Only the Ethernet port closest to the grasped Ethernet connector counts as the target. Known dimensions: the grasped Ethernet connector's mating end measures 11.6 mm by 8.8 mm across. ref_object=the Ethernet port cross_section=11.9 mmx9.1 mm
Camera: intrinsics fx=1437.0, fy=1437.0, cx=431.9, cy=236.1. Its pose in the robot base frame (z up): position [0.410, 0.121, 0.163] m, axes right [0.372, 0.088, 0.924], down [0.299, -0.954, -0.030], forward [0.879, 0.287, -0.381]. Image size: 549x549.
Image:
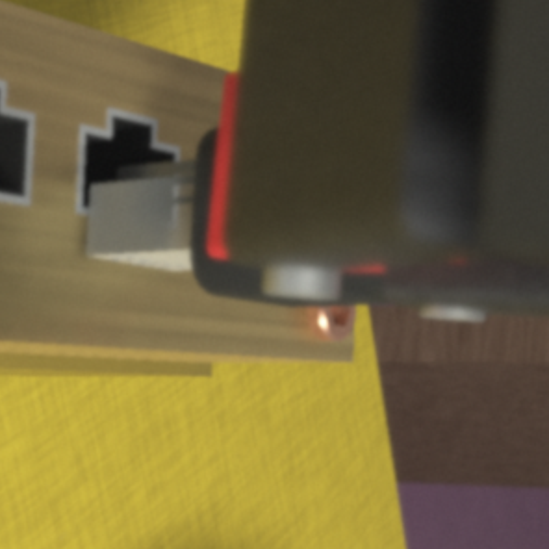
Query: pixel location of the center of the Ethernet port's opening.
(129, 178)
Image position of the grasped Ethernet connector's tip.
(131, 229)
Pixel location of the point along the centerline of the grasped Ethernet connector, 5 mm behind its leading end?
(170, 226)
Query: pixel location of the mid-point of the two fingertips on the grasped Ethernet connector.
(377, 200)
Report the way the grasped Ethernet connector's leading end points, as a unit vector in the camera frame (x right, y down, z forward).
[-0.84, 0.05, 0.54]
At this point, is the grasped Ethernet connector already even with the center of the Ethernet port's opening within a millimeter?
Yes
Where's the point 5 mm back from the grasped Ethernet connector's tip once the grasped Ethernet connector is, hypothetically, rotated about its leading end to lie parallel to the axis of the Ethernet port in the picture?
(170, 226)
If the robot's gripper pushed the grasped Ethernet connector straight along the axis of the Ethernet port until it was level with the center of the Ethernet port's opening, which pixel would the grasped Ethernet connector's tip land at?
(130, 229)
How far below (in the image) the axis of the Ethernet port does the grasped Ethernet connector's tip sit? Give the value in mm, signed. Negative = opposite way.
+4.8
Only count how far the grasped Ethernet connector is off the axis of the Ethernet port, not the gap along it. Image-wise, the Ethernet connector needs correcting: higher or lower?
Higher
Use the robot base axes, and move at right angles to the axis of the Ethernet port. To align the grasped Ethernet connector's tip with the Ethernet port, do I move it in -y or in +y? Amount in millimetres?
+y, 4.6 mm
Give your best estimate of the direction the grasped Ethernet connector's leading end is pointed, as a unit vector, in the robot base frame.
[0.18, 0.03, -0.98]
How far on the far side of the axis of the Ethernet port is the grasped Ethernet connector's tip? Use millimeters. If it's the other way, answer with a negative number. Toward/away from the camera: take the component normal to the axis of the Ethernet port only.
-0.5
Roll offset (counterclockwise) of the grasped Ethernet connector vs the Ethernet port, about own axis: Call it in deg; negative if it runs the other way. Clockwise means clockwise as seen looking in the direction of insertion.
-2
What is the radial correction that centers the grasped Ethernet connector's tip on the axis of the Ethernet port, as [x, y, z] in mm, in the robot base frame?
[-1.3, 4.6, -0.1]
